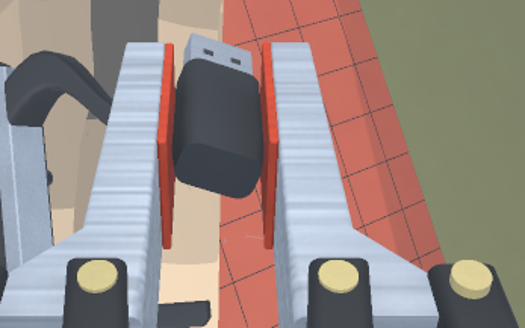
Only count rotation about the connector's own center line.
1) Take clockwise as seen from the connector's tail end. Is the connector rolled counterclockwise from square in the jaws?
no
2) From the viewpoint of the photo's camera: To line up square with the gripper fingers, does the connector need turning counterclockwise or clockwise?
counterclockwise
